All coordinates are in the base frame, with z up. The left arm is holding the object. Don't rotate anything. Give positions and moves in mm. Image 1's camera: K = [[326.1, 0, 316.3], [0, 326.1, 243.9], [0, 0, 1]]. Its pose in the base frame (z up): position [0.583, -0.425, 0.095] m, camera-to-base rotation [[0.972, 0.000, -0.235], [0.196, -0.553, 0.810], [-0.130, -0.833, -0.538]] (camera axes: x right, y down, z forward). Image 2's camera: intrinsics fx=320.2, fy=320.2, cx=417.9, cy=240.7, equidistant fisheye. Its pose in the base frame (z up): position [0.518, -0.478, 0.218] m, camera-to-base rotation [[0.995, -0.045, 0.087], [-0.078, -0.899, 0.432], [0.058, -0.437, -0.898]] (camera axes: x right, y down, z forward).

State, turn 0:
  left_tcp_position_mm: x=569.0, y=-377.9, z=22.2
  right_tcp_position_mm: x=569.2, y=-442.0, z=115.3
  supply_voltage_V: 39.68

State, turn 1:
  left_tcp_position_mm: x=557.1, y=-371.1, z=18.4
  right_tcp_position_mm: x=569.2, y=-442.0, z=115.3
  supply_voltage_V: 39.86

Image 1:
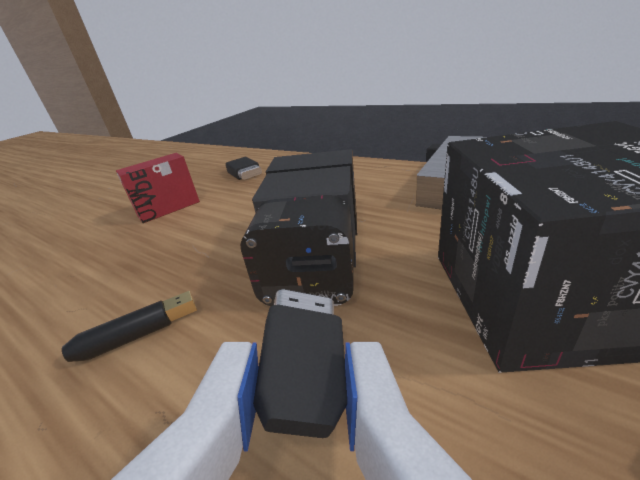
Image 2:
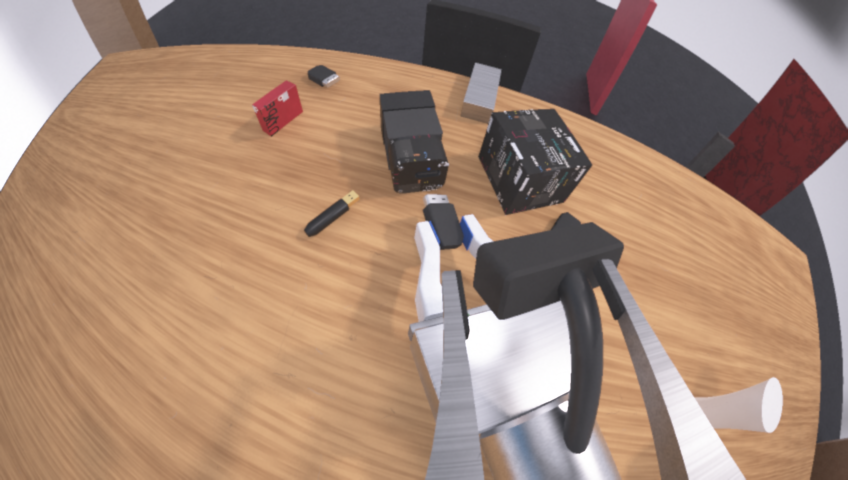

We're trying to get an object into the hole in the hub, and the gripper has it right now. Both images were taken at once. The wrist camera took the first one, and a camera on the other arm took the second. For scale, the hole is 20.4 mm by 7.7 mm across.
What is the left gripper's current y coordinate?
-371.1
